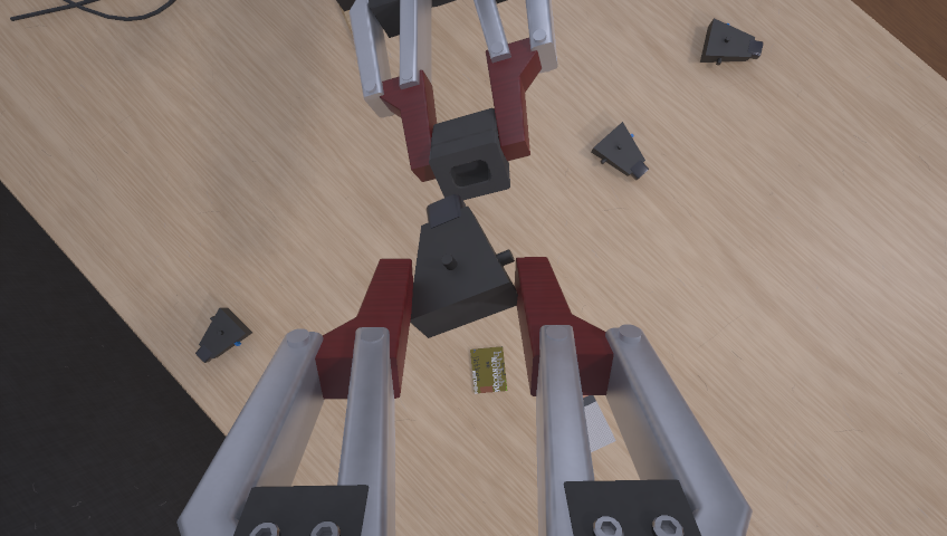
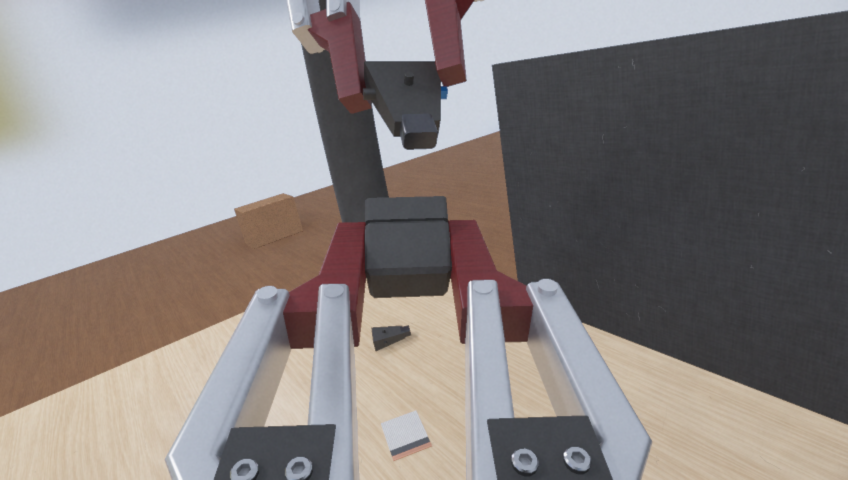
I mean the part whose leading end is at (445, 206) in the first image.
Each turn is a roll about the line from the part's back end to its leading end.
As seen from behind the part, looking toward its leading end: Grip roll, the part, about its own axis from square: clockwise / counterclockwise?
counterclockwise
